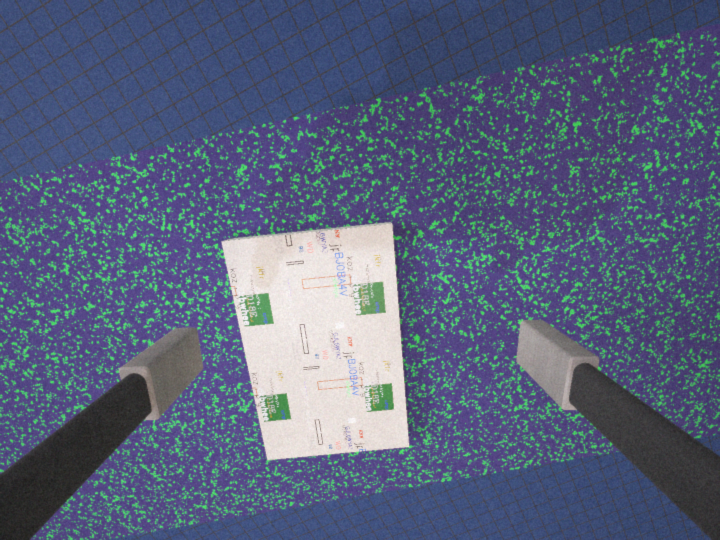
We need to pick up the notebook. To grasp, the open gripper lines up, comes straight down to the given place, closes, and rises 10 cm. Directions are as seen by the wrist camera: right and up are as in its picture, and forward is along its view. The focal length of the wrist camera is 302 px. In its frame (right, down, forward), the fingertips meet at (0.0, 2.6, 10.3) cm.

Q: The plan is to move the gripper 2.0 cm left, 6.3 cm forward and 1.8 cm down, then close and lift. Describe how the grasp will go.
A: It's held firmly, and lifts cleanly.
